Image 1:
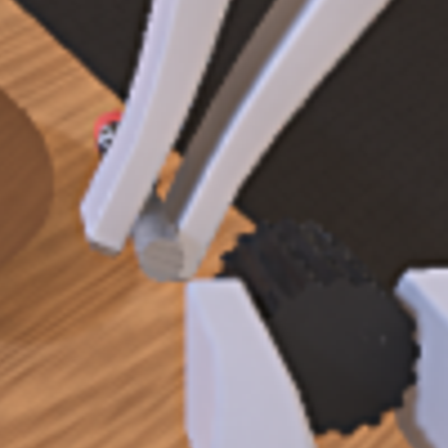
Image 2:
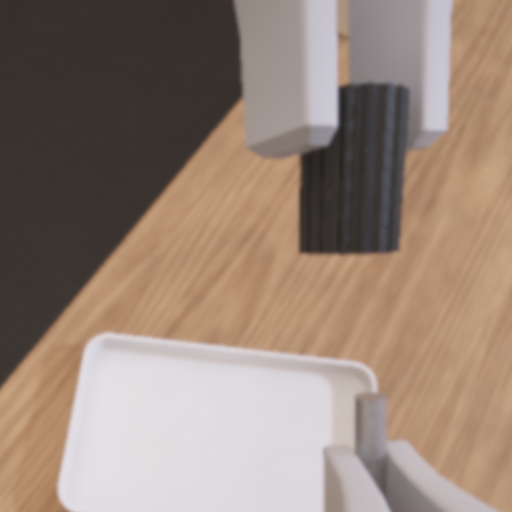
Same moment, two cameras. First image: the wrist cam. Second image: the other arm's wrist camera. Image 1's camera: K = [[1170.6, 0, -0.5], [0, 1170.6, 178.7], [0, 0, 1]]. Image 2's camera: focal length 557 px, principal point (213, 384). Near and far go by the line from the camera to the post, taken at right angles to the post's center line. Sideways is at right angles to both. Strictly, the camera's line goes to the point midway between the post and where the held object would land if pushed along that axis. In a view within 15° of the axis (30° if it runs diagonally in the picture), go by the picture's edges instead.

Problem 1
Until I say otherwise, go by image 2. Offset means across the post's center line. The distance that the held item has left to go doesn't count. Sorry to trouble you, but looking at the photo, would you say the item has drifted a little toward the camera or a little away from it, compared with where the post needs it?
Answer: toward
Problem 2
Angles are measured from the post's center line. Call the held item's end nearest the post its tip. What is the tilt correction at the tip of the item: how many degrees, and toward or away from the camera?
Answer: 2° toward the camera
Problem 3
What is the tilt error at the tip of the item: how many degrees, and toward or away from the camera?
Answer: 2° away from the camera
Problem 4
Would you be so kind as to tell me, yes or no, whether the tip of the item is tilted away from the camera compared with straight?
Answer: Yes
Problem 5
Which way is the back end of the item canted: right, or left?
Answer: It's canted right.
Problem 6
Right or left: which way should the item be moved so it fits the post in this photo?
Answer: right
